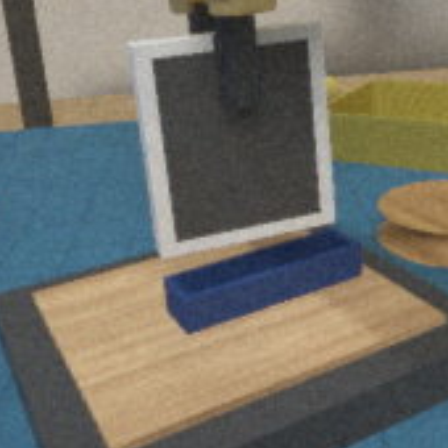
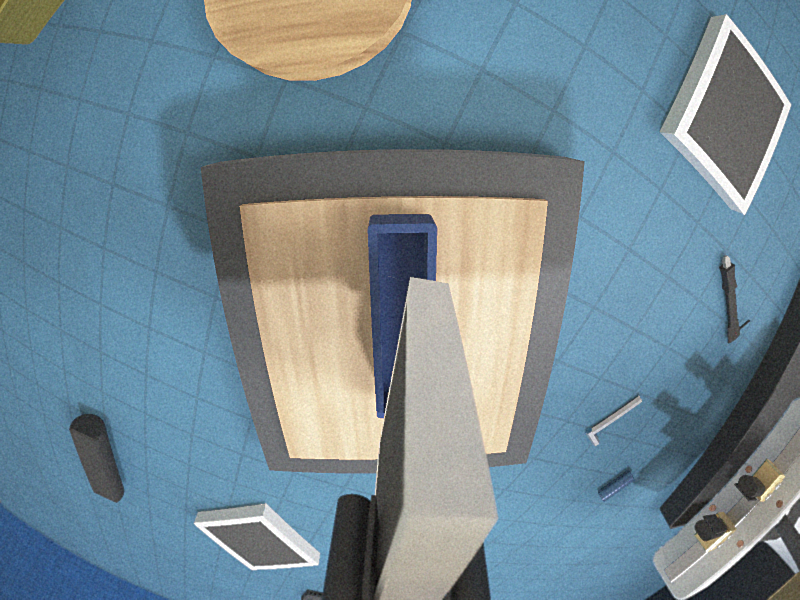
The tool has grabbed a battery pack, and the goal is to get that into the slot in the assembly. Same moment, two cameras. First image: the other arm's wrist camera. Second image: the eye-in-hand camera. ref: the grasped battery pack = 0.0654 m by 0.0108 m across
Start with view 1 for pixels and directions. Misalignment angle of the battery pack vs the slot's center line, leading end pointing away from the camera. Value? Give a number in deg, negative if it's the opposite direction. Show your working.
If it were straight, the battery pack would be seen about 66° from end-on
It's seen about 69° from end-on
Its tail end leans 69 - 66 = 3° farther from the camera, so its leading end points closer to the camera
Final answer: -3
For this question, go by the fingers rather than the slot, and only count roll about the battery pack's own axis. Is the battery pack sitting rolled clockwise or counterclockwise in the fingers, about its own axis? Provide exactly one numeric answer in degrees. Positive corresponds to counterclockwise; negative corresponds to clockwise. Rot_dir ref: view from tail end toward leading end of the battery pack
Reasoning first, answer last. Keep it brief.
Across its leading end, its midline runs from [159, 254] to [329, 218]
Square in the fingers, that would run from [163, 259] to [322, 214]
So it's rolled about 10° clockwise
Final answer: -10
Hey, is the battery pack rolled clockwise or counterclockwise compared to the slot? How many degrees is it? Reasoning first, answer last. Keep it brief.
Across its leading end, its midline runs from [159, 254] to [329, 218]
Matched to the slot, that would run from [163, 259] to [322, 214]
So it's rolled about 10° clockwise
Final answer: 10° clockwise
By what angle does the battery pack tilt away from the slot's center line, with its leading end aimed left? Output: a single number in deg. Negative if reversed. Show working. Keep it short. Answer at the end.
Leading end at [247, 235]
30 mm back along its center line: [239, 156]
If it were straight, that would be at [241, 157]
The difference has a component of 2.1 px left
At about 2.83 px/mm, that's 2.1 / 2.83 = 0.7 mm
Its tail end leans asin(0.7 / 30) = 1° that way, so its leading end points right
Final answer: -1
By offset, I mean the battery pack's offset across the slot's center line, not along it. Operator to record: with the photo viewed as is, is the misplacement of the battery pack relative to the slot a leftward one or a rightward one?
Leftward
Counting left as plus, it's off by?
5.9 mm
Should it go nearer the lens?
No
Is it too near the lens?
Yes
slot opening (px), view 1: [265, 260]
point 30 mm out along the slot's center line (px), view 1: [259, 185]
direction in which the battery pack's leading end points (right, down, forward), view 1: [0.09, 0.96, 0.26]
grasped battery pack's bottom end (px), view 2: [409, 374]
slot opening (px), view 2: [403, 334]
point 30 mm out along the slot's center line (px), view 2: [407, 390]
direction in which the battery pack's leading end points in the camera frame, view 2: [0.02, -0.43, 0.90]
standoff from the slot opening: 12.7 mm
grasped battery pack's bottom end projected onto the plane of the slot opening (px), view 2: [407, 352]
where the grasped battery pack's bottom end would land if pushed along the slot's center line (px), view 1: [250, 267]
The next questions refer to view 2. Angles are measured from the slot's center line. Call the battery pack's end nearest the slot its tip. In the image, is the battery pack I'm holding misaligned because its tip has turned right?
Yes
